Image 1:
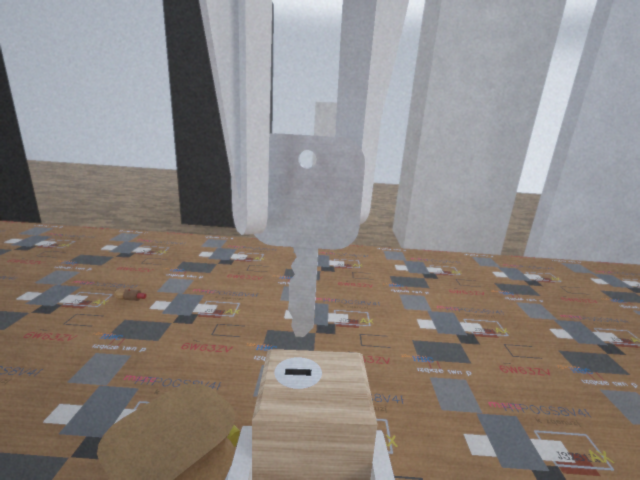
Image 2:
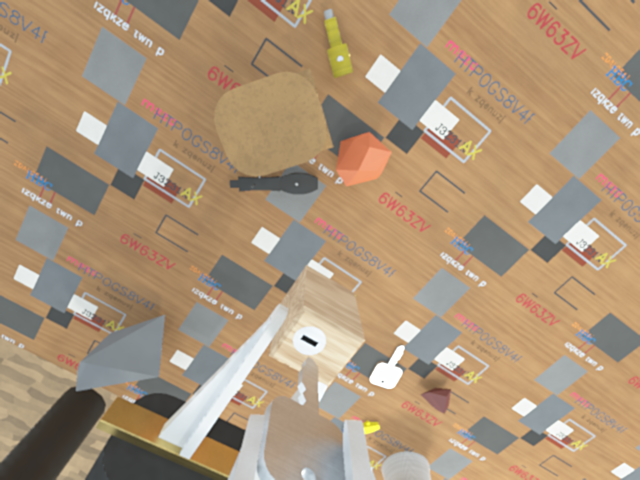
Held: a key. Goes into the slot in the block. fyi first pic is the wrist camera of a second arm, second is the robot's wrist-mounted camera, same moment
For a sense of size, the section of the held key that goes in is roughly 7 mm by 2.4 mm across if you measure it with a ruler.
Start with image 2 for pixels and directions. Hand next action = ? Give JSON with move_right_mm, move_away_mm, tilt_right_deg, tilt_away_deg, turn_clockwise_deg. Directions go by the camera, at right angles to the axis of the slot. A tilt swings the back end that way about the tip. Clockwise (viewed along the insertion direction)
{"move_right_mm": 0.0, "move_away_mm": 0.0, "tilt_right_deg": 0, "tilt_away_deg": 0, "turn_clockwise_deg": -3}
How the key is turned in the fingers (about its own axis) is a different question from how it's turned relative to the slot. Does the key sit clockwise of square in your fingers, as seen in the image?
Yes
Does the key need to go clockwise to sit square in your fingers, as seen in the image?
No
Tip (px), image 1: (300, 334)
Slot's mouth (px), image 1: (298, 372)
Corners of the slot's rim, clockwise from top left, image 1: (285, 368), (311, 369), (311, 376), (284, 375)
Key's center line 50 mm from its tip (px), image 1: (308, 136)
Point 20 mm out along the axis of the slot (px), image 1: (301, 306)
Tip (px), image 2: (308, 360)
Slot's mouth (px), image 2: (309, 340)
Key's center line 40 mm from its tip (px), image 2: (305, 460)
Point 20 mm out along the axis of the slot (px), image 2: (308, 375)
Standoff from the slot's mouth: 11.9 mm
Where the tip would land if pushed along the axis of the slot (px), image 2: (309, 340)
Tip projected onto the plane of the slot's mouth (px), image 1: (298, 372)
